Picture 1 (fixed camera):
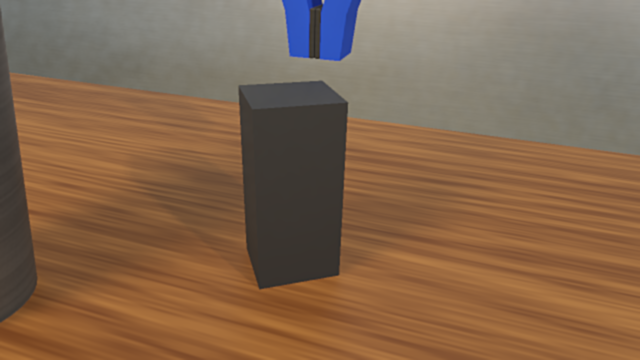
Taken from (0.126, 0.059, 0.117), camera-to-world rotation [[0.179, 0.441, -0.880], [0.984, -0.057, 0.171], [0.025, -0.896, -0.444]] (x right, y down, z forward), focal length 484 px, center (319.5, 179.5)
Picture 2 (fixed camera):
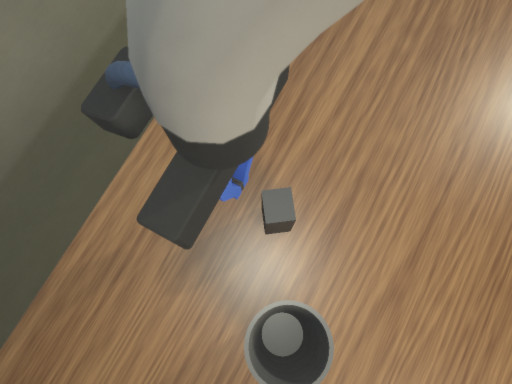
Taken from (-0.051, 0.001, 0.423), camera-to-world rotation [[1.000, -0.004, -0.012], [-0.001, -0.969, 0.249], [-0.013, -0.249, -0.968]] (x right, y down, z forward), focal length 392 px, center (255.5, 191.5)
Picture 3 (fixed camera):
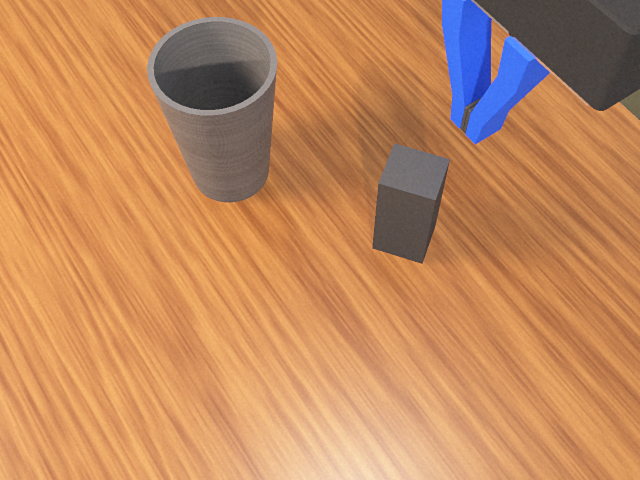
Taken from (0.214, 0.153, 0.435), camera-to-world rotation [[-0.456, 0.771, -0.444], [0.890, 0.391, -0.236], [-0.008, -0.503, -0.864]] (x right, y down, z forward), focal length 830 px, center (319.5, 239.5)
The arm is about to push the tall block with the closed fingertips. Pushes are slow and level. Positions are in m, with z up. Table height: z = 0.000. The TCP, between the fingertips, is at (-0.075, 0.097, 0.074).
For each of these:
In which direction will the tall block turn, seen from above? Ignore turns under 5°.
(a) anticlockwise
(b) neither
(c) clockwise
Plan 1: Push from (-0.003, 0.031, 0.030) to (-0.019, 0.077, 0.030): a
